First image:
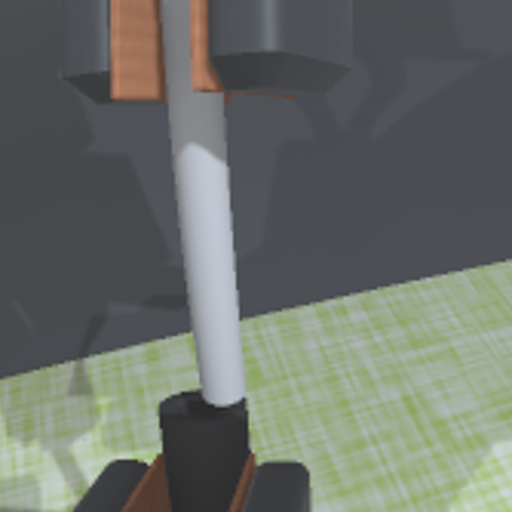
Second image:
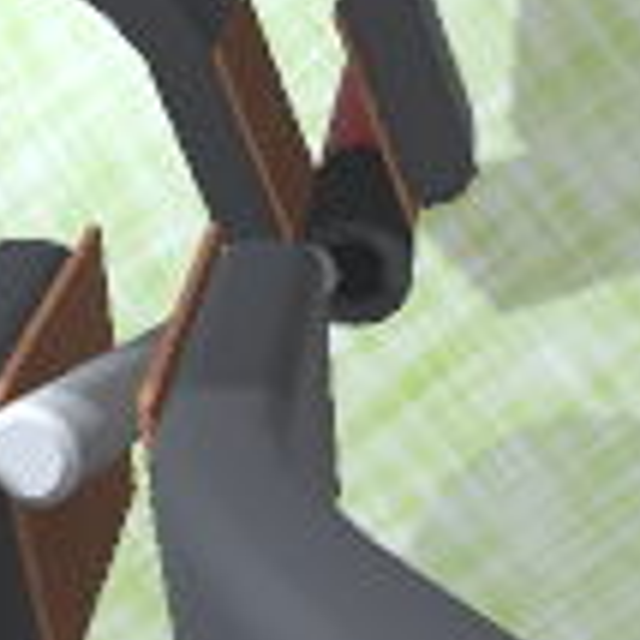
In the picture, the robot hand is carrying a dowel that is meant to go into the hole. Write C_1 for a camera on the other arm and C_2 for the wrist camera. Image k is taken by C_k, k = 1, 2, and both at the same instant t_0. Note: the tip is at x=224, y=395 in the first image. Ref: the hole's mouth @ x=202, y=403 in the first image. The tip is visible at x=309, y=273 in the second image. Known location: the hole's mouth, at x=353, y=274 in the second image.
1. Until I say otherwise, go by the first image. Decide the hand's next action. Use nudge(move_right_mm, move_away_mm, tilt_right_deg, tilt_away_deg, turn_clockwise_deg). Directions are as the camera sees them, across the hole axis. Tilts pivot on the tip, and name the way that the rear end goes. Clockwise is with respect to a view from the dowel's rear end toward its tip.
nudge(-2.1, 2.1, 2, 18, 0)
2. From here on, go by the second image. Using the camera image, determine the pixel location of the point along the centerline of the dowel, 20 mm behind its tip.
x=229, y=326
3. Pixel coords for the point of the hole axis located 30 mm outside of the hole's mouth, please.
x=317, y=521
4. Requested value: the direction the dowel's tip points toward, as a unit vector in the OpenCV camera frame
[0.10, 0.03, 0.99]
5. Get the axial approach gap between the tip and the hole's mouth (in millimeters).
1.4 mm
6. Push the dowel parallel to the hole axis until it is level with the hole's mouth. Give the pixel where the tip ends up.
x=311, y=265
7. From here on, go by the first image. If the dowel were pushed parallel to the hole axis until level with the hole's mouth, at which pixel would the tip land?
x=225, y=410
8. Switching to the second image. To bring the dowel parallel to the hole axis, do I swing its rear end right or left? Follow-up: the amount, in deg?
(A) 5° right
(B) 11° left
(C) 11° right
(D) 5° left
C
